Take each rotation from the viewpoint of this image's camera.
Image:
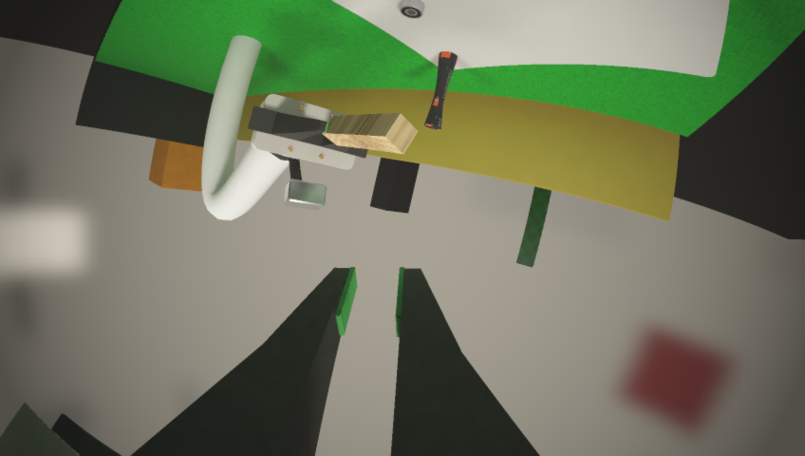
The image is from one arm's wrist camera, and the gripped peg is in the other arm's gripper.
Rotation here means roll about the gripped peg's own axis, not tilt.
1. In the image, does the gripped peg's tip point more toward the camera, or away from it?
toward
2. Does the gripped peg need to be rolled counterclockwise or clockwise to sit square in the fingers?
counterclockwise
